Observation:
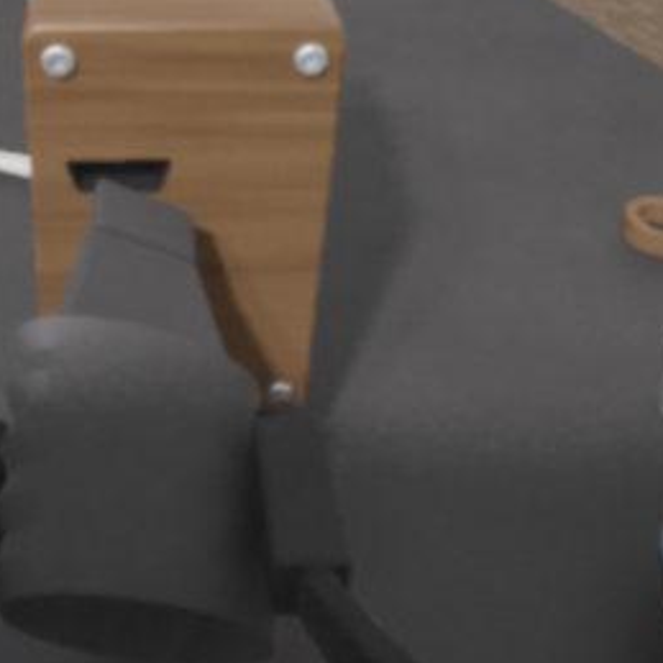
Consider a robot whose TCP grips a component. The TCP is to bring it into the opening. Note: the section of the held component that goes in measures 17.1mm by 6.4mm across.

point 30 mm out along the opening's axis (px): (118, 295)

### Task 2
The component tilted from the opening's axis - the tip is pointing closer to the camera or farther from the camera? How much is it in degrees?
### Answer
closer, 14.3°

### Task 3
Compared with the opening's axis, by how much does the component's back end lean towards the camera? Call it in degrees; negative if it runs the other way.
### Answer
-14.3
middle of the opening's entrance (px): (119, 176)

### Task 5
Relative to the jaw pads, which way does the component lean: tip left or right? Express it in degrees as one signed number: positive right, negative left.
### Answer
0.1
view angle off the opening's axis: 33.4°
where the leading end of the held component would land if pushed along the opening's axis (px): (136, 175)
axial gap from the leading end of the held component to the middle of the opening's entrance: 8.9 mm
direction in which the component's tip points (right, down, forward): [-0.01, -0.72, 0.69]
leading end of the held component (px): (137, 206)

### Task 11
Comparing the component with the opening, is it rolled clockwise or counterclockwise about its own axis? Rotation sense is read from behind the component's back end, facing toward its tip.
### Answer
clockwise
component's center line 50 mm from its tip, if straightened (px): (141, 454)
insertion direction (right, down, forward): [-0.01, -0.53, 0.85]
